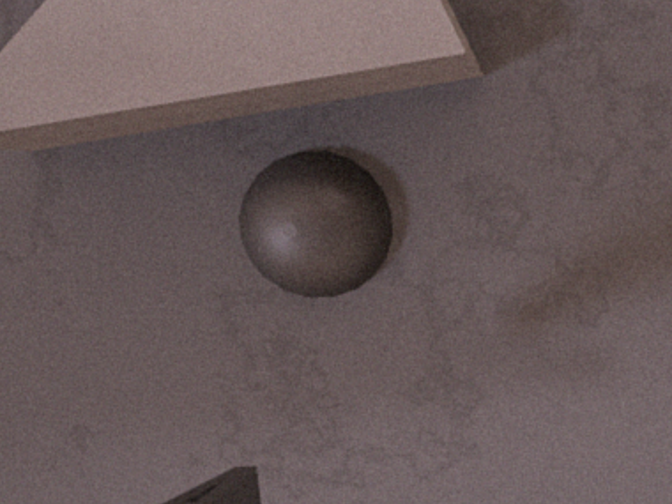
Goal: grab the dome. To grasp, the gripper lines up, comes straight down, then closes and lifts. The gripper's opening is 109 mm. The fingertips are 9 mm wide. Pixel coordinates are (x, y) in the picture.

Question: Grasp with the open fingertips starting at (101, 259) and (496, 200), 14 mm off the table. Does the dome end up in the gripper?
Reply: No
